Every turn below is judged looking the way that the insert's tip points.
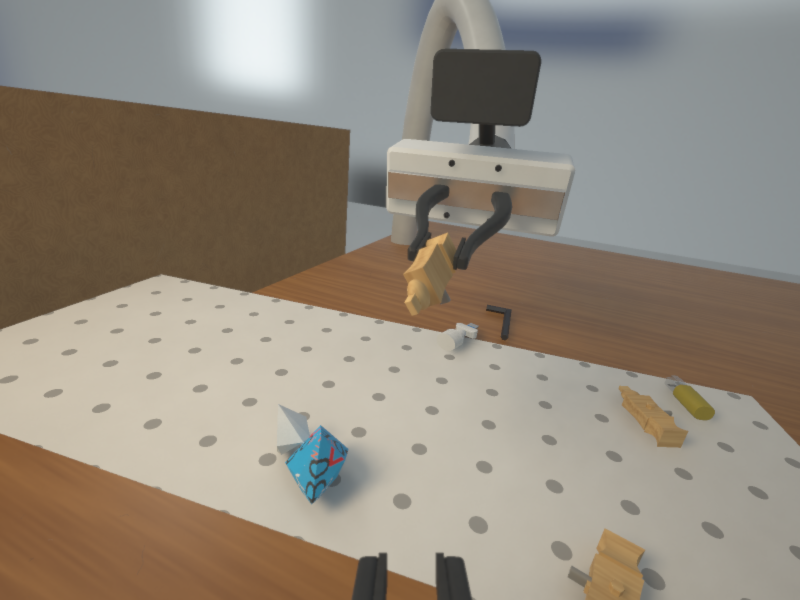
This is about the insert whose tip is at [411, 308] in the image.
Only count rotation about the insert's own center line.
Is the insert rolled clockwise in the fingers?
yes
